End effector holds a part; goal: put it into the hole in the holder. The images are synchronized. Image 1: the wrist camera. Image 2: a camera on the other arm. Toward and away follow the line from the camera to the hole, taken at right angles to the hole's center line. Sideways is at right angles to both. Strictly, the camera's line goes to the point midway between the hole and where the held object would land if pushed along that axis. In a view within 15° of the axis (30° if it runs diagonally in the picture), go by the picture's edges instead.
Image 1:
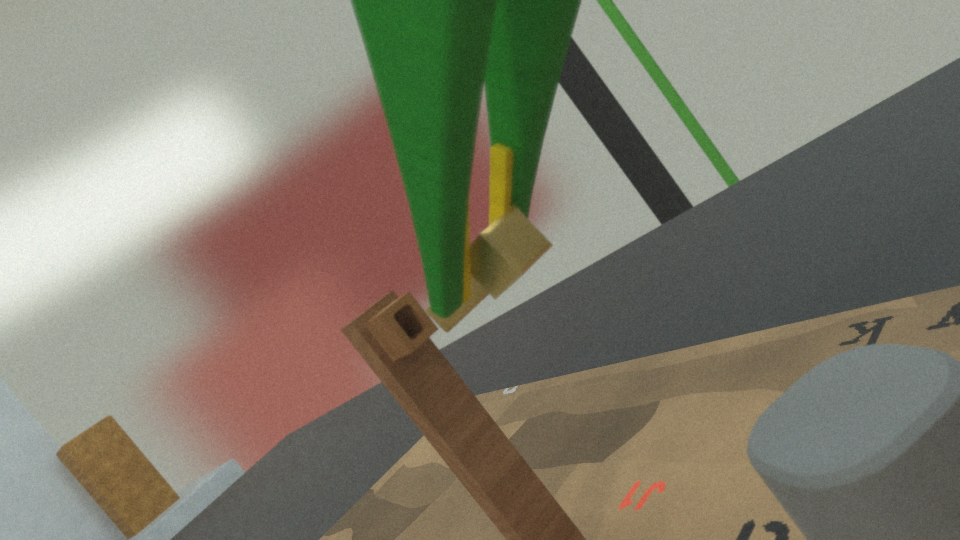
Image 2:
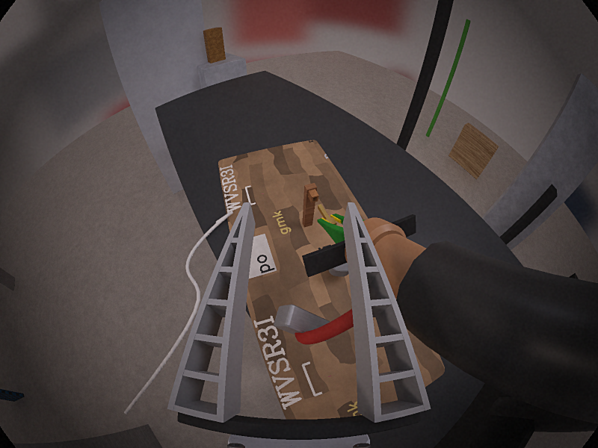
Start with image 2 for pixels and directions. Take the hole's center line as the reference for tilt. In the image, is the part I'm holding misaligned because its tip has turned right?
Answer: No

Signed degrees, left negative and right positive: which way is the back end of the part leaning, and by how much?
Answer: +4°

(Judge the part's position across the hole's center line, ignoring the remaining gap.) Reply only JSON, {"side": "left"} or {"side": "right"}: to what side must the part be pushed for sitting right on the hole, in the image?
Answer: {"side": "left"}

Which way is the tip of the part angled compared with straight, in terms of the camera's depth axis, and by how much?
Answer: Away from the camera, 8°

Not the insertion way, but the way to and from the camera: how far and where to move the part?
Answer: 3.7 mm closer to the camera

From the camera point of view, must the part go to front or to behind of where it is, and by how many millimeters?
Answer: To front, 3.7 mm
